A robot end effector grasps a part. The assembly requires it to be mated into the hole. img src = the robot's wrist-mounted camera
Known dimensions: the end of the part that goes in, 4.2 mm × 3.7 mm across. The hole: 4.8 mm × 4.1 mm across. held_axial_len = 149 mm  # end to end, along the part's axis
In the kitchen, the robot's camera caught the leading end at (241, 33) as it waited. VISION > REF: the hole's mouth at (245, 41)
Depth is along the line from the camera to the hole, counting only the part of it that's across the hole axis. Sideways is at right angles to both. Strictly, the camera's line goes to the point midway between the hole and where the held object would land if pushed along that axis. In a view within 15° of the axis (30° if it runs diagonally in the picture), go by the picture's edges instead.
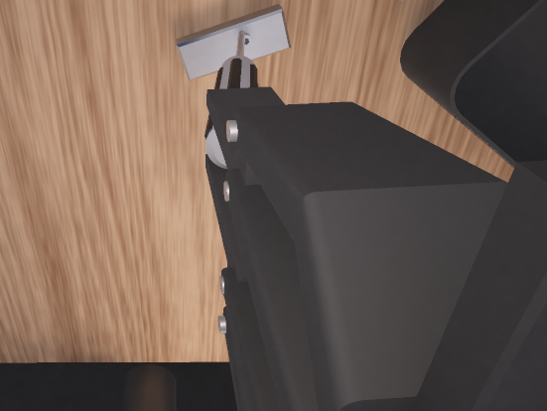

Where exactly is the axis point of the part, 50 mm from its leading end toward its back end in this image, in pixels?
(239, 58)
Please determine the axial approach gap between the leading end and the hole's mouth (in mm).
3.1 mm
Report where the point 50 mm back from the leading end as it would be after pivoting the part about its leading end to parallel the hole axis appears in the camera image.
(254, 60)
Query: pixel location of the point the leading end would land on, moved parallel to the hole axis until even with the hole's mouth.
(241, 32)
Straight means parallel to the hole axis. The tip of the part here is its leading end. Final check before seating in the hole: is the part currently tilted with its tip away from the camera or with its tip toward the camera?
It is tilted with its tip 6° away from the camera.
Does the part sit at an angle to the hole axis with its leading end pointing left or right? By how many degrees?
right, 7 degrees
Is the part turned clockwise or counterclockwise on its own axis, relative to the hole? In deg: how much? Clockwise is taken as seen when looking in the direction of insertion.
Can't tell exactly from this view: probably between 37 degrees clockwise and 1 degree clockwise. A closer look or another angle would help.
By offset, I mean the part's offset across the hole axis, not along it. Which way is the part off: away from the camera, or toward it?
toward
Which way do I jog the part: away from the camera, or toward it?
away
